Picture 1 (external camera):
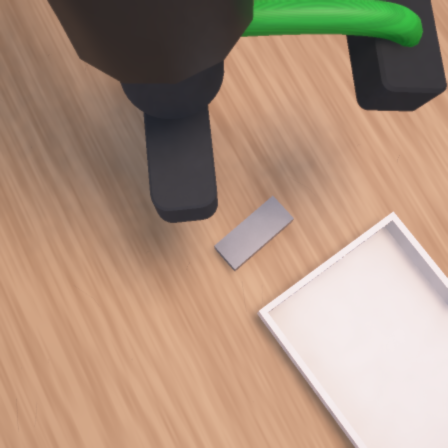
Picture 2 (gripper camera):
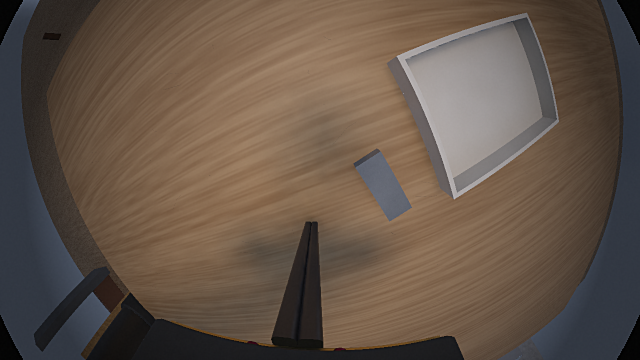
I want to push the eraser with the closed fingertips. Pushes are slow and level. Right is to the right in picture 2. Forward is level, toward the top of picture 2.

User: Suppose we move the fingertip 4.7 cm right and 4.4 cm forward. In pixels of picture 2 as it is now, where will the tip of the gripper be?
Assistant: (374, 179)

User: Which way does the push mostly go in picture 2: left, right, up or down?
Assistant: right

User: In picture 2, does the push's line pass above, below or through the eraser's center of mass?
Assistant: Above it

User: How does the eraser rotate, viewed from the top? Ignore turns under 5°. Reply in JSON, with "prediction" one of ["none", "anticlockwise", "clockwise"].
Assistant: {"prediction": "clockwise"}

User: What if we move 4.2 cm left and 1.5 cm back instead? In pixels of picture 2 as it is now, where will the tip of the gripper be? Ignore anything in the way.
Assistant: (263, 242)
